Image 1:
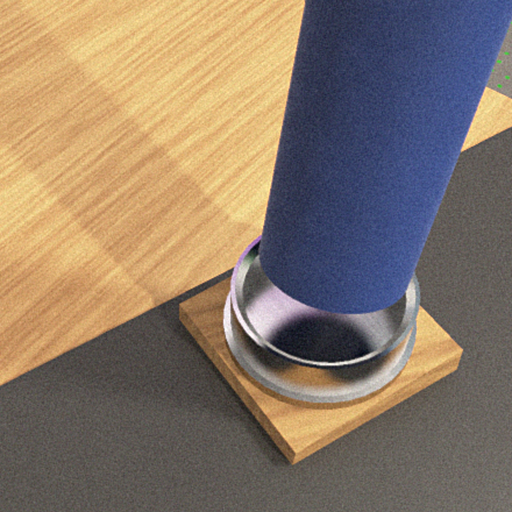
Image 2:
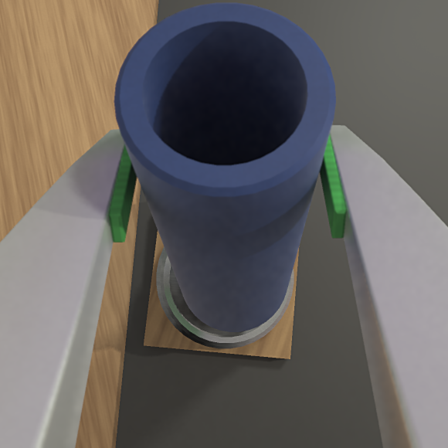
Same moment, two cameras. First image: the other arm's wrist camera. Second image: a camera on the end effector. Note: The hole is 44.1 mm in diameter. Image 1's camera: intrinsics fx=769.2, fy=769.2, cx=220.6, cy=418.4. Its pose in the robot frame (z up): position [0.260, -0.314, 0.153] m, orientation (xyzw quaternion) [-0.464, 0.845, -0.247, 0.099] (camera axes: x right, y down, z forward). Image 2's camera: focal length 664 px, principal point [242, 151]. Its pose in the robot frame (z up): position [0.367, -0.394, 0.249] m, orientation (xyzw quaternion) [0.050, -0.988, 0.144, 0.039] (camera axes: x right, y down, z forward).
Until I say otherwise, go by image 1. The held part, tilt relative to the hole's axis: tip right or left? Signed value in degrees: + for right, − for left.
-5

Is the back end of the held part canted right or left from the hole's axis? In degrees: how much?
Right, 5 degrees

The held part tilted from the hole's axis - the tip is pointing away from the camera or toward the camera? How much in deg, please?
Toward, 13 degrees

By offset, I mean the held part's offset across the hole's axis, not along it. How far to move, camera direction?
1.1 mm away from the camera.

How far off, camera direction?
1.1 mm too close to the camera.
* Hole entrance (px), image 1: [324, 288]
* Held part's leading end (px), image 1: [334, 261]
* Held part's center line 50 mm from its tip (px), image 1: [390, 65]
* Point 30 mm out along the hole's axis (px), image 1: [338, 209]
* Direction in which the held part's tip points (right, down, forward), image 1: [-0.11, 0.64, 0.76]
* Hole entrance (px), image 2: [227, 277]
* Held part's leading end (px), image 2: [234, 276]
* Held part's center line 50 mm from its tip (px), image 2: [232, 235]
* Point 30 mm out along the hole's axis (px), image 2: [233, 275]
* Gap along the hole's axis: 0.0128 m
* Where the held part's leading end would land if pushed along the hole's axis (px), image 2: [231, 277]
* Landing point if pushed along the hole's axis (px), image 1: [328, 293]

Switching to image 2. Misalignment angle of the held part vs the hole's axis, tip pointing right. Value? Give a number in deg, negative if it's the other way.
5

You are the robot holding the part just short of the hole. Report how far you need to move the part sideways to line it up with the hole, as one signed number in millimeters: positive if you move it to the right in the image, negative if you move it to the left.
-1.7 mm
